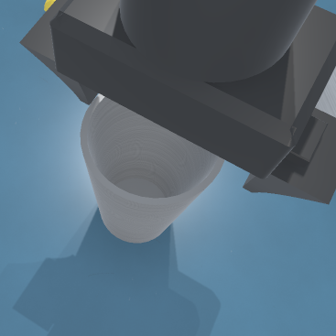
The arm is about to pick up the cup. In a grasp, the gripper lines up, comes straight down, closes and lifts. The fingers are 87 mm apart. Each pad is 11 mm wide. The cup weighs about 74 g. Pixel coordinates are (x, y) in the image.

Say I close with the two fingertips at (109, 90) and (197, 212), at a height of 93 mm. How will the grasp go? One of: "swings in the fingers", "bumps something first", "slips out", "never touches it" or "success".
success
